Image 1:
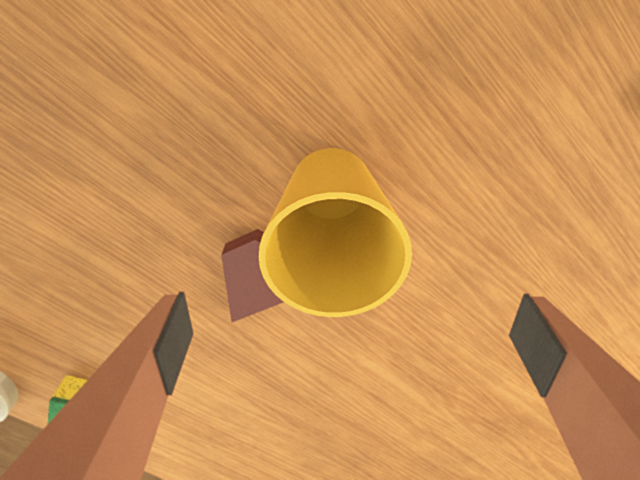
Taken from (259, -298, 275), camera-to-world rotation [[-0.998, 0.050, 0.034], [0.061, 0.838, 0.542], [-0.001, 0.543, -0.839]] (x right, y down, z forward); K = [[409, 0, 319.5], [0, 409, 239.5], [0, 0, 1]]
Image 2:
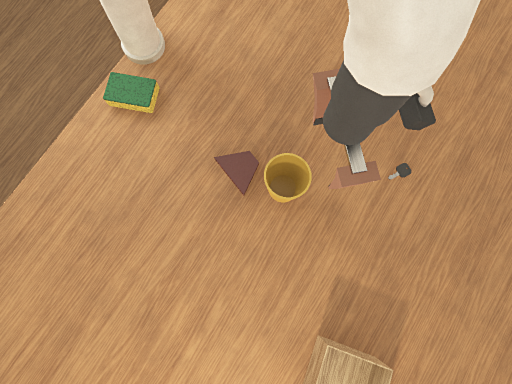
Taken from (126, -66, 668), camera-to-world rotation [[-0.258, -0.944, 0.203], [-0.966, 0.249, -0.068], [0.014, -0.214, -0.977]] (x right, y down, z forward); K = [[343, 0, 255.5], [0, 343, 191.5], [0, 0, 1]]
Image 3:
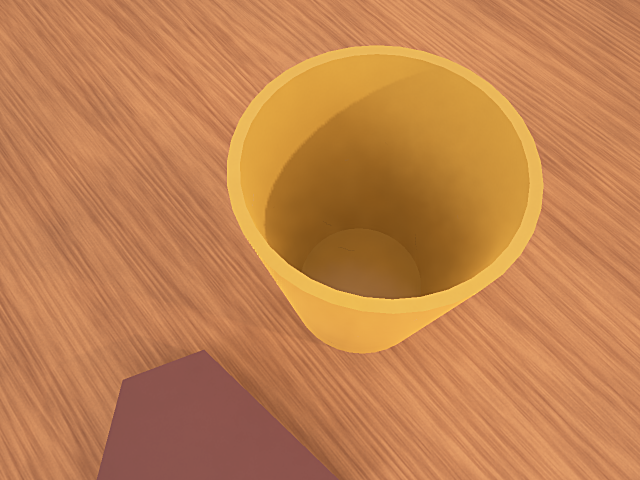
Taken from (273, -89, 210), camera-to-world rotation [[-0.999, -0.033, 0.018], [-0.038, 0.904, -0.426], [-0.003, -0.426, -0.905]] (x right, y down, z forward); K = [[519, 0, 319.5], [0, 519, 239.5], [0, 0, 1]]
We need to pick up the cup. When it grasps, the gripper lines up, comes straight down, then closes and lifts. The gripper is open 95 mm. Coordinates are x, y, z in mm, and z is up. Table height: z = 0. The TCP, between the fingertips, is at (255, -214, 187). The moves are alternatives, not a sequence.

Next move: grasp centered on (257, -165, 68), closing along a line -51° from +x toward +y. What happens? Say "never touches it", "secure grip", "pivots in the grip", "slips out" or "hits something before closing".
secure grip

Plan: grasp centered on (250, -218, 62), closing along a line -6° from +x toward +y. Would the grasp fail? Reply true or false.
true

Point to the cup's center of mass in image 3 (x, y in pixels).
(368, 242)
